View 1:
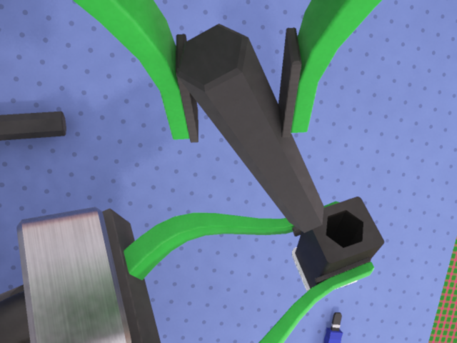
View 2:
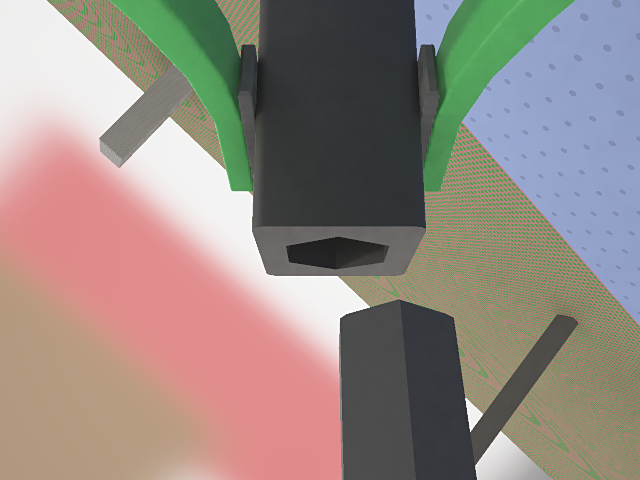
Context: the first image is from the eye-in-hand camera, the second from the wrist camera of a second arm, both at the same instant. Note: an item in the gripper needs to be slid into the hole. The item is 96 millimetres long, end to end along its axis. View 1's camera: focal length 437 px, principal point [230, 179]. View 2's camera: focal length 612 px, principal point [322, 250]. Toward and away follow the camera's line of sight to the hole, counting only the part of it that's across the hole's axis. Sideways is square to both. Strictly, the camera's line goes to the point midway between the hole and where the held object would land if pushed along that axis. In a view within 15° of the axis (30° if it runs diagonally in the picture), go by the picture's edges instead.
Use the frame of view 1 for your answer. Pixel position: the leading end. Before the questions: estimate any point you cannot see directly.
[306, 214]
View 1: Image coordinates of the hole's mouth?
[344, 228]
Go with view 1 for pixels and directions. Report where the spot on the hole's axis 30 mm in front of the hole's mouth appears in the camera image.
[363, 194]
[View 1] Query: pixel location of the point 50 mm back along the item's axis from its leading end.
[274, 160]
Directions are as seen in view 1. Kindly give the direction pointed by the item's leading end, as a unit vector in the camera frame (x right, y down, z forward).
[0.32, 0.35, 0.88]
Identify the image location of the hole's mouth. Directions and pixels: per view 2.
[337, 254]
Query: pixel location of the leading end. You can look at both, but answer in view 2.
[393, 326]
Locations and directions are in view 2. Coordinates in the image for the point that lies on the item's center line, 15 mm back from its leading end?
[404, 467]
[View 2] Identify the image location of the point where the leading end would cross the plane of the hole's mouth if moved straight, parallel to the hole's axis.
[389, 217]
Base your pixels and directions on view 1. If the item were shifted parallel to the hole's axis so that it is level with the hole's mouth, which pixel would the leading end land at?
[302, 227]
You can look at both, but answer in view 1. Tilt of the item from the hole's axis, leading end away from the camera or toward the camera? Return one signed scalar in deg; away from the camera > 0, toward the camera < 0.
13
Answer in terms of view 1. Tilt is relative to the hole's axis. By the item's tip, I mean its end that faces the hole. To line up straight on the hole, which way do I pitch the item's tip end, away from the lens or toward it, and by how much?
Toward the lens, 13°
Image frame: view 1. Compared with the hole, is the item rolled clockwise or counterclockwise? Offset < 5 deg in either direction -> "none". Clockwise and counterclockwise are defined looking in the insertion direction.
none
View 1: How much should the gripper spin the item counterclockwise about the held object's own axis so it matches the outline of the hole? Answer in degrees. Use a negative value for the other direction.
0
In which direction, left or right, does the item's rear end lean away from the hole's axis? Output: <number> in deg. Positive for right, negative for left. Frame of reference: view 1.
-13
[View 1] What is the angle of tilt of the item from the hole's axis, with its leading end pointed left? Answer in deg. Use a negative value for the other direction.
-13
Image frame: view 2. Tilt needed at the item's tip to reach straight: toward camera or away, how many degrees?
Toward, 18°
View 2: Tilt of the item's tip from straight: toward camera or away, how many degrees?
Away, 18°
